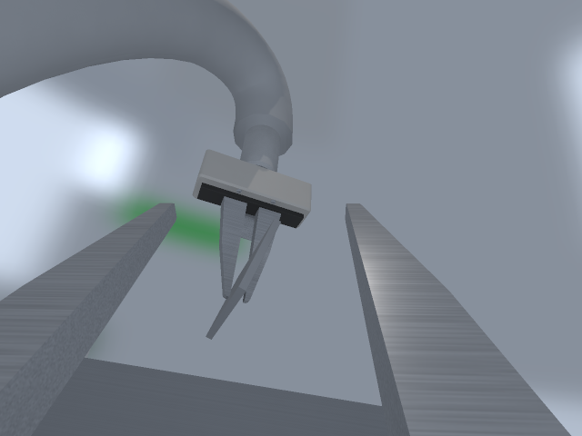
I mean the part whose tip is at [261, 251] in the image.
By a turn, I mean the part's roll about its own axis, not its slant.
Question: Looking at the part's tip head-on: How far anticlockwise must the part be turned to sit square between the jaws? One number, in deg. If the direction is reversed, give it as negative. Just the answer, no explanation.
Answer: 17

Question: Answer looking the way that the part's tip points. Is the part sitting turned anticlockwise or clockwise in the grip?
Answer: Anticlockwise
